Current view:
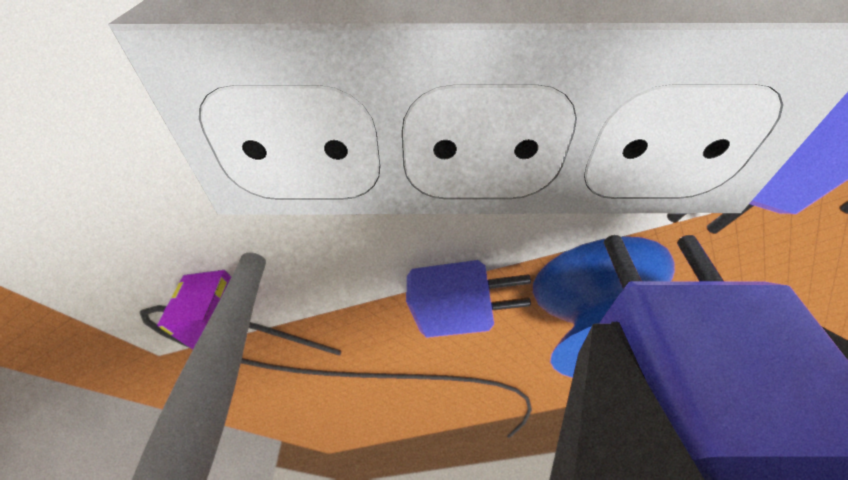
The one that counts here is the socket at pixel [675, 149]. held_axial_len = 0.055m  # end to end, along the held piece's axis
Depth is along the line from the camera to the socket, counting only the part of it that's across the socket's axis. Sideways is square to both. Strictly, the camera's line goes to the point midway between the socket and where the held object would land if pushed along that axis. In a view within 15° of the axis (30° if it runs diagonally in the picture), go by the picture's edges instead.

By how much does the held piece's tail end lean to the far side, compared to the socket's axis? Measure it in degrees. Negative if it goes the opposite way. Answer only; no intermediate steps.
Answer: 0

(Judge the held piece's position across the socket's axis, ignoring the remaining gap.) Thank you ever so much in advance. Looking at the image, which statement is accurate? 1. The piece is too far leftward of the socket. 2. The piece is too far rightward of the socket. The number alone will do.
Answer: 1

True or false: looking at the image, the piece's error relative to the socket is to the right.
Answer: False

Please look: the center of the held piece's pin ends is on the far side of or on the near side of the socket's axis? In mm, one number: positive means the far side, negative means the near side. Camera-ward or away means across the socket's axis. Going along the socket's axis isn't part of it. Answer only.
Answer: 14.5

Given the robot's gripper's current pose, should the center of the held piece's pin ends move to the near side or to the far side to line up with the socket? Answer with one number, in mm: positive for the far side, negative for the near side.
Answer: -14.5
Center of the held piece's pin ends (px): [648, 239]
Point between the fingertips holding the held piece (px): [690, 335]
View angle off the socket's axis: 47°
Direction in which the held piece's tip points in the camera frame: [0.00, -0.75, 0.66]
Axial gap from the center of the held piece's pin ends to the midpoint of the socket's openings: 9.6 mm
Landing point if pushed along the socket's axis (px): [634, 213]
